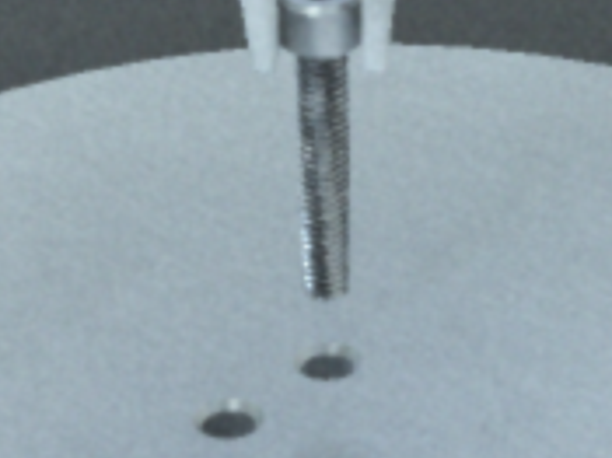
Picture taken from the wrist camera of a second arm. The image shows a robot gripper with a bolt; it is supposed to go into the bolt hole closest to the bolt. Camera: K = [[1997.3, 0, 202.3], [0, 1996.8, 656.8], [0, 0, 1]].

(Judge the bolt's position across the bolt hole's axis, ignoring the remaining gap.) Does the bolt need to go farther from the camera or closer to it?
Farther from the camera, by 3.5 mm.
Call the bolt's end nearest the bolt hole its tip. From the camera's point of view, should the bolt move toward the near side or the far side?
Toward the far side.
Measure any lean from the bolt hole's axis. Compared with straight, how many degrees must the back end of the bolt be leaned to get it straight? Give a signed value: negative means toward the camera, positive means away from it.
+6.2°
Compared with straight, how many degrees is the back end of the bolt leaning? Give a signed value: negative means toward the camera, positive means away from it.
-6.2°
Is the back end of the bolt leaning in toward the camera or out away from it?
toward
